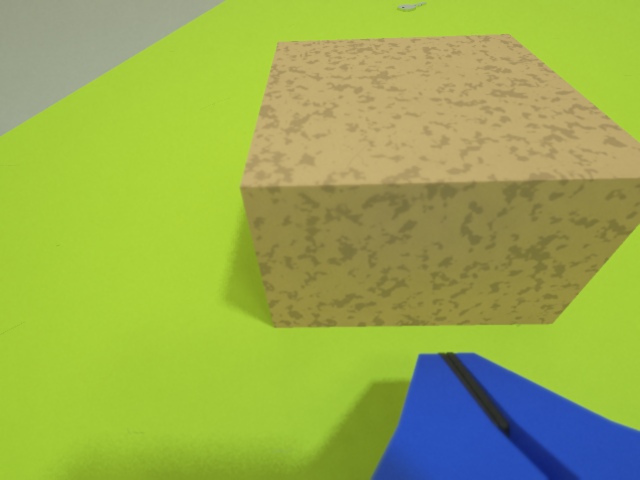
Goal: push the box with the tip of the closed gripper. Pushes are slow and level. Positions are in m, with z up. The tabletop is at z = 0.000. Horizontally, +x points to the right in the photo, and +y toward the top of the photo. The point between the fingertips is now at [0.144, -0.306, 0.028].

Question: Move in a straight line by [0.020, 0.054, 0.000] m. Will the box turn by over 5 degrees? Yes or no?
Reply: Yes

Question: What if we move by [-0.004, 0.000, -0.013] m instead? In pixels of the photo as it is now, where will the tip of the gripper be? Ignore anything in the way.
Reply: [419, 380]

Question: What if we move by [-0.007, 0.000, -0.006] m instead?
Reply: [413, 370]
